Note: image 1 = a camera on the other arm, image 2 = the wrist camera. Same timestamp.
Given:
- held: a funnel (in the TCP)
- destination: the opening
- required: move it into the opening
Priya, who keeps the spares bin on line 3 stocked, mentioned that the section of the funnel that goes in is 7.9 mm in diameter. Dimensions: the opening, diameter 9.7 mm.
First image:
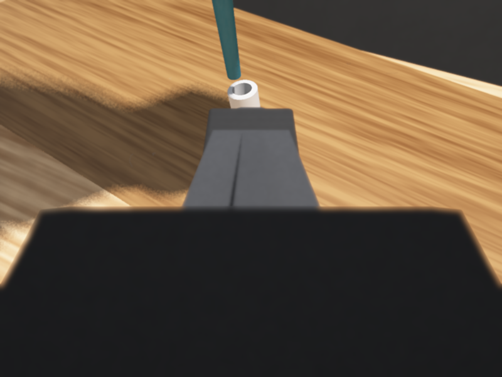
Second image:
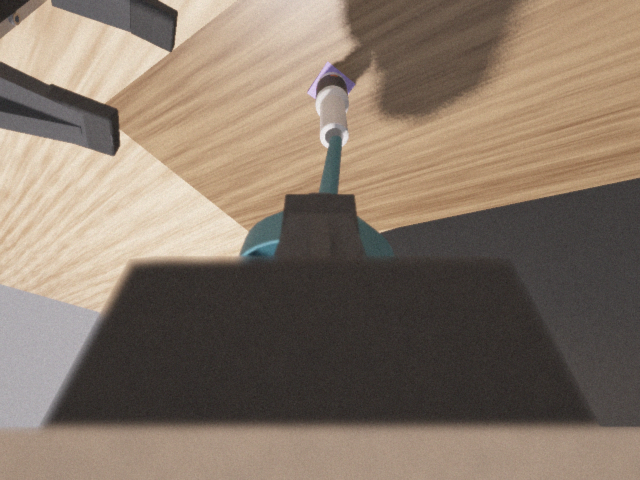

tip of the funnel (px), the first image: (234, 75)
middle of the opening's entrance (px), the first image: (242, 89)
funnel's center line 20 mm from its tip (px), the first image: (227, 34)
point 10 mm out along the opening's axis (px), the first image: (238, 70)
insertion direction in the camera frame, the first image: [0.14, 0.58, 0.80]
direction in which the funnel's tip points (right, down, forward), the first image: [0.08, 0.51, 0.86]
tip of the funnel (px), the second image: (335, 141)
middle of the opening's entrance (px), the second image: (334, 136)
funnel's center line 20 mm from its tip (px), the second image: (332, 166)
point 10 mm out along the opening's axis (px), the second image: (334, 147)
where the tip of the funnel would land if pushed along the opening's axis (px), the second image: (335, 132)
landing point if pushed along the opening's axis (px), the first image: (237, 90)

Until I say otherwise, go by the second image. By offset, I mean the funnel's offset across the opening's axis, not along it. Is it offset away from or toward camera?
Toward

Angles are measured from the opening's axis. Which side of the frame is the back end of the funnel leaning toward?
Left

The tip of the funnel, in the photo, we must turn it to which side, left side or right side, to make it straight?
left

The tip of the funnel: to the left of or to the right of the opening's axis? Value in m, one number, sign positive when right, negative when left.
+0.0007
